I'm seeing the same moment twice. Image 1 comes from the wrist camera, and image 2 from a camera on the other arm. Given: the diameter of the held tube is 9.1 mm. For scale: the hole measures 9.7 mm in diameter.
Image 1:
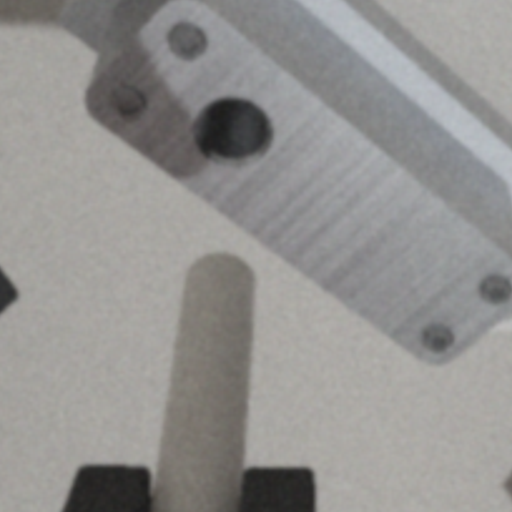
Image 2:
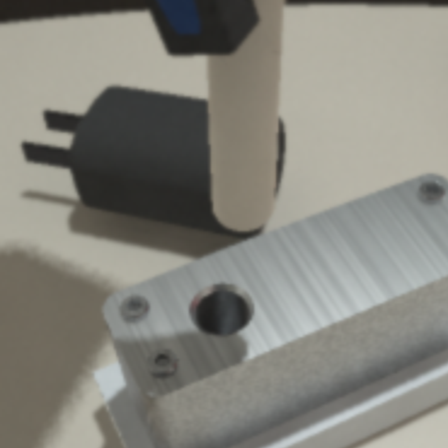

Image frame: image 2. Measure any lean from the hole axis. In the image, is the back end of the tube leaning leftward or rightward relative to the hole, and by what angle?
Rightward, 2°
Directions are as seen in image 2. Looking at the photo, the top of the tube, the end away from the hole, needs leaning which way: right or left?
left
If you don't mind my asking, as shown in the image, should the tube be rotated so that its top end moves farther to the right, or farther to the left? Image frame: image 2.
Its top end should move 2° farther to the left.
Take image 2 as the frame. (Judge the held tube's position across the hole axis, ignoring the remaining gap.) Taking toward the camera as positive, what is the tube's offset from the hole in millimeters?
2.7 mm
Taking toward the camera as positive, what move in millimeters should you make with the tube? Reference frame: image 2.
-2.7 mm
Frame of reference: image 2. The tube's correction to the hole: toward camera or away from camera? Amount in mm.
Away from camera, 2.7 mm.
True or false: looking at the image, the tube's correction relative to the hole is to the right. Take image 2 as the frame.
False
